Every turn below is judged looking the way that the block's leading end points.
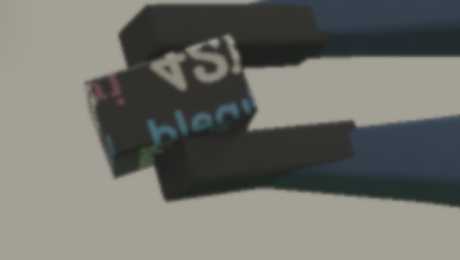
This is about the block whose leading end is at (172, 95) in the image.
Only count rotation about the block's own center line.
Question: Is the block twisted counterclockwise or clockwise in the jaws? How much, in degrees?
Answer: clockwise, 5°
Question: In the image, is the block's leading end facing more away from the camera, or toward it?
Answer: toward
